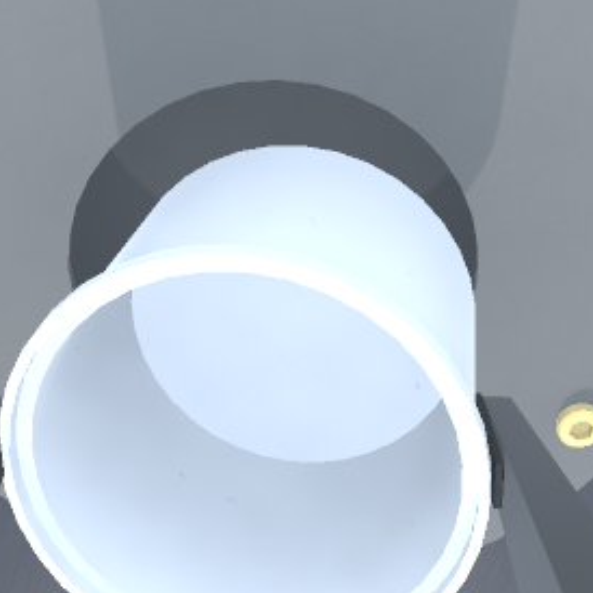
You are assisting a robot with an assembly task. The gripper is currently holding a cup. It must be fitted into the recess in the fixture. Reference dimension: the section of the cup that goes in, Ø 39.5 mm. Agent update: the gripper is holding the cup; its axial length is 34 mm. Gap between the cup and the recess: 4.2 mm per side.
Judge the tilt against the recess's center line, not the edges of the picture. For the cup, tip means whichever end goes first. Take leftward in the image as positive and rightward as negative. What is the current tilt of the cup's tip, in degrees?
-9.0°

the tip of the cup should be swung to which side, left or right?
left

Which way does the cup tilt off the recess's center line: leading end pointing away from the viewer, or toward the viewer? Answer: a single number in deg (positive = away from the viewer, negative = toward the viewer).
5.9

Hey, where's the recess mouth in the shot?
[273, 273]

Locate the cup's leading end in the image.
[297, 315]

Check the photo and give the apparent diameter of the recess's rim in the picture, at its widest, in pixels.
409

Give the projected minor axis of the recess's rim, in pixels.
352

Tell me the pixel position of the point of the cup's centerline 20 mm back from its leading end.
[266, 405]

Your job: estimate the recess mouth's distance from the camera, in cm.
15.9 cm

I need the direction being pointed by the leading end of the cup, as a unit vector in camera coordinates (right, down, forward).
[0.16, -0.50, 0.85]

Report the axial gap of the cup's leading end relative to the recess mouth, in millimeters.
9.1

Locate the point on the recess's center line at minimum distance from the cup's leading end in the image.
[272, 315]

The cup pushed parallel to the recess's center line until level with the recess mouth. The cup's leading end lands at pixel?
[297, 273]

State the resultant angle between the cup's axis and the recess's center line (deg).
10.8

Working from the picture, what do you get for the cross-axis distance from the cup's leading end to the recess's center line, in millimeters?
2.8
